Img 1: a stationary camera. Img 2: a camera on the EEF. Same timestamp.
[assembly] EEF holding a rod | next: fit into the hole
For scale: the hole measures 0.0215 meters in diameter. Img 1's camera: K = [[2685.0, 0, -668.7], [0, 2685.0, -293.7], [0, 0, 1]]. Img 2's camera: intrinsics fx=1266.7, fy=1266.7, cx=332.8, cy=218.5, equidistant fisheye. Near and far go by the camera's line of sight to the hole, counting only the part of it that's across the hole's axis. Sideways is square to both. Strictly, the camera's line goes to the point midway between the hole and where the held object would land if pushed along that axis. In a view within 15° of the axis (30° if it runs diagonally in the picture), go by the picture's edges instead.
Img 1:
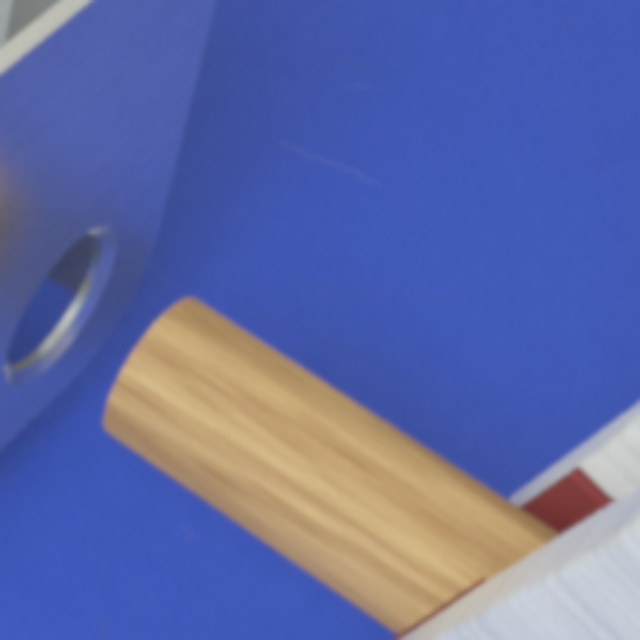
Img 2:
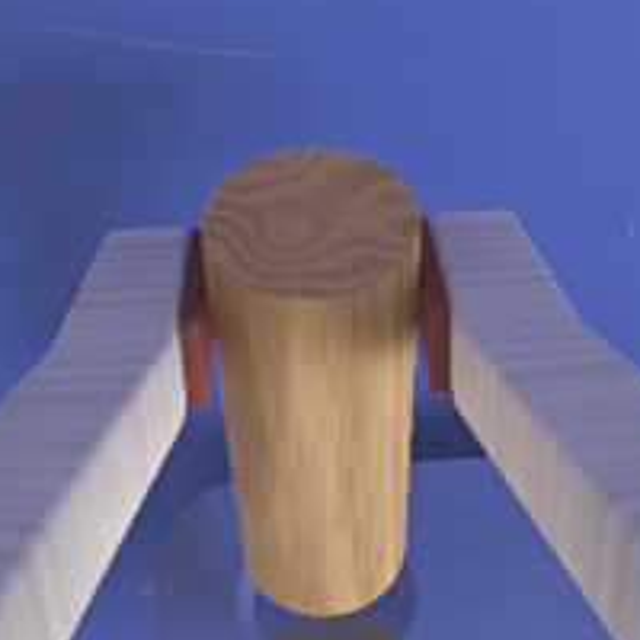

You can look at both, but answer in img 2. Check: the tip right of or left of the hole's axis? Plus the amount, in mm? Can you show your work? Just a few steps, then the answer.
Tip at (323, 545), hole at (327, 596)
Gap along the axis ≈ 14.0 mm
Pushed straight in, it lands at (326, 596)
Its miss has a component of 0.5 px left
Scale that way ≈ 7.15 px/mm
Offset = 0.5 / 7.15 = 0.1 mm
Answer: Left, 0.1 mm
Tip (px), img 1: (151, 365)
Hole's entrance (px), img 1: (61, 306)
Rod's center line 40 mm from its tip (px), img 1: (431, 553)
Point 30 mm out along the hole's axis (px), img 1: (259, 437)
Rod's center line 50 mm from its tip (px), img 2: (312, 284)
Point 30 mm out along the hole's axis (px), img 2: (319, 477)
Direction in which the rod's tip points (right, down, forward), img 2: [0.02, 0.72, 0.69]
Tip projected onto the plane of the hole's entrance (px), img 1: (61, 306)
